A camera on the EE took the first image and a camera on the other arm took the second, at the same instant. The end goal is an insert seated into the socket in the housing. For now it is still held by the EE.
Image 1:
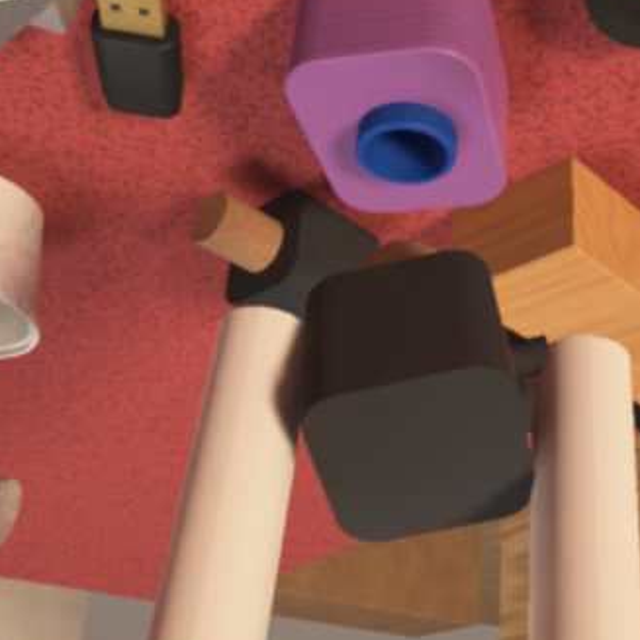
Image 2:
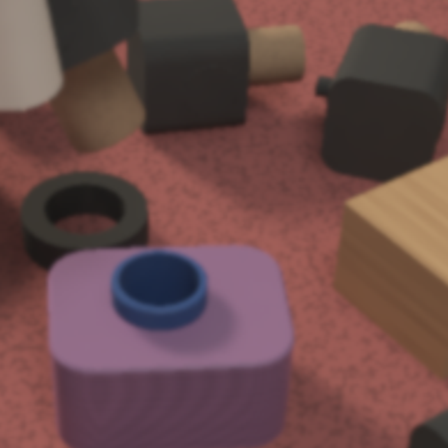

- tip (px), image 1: [403, 275]
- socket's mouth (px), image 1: [405, 156]
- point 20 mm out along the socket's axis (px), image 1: [398, 245]
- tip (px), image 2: [110, 132]
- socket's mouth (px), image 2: [159, 279]
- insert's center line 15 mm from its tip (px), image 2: [72, 58]
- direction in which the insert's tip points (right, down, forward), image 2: [0.40, 0.74, 0.54]
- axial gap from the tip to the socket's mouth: 31.6 mm
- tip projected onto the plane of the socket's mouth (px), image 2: [114, 268]
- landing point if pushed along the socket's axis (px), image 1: [414, 125]
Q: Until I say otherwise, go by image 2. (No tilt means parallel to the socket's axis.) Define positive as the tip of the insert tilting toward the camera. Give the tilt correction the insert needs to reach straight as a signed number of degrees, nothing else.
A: -13
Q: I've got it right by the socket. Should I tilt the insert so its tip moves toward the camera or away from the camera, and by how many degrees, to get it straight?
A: Tip away from the camera, 13°
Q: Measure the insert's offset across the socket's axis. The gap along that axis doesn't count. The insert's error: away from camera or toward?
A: Away from the camera.
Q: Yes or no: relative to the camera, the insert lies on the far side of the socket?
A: Yes
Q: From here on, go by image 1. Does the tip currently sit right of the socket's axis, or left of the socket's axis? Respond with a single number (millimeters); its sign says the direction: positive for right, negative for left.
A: 1.3
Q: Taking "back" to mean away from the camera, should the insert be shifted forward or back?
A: back
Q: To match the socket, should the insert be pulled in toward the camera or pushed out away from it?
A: Pushed out
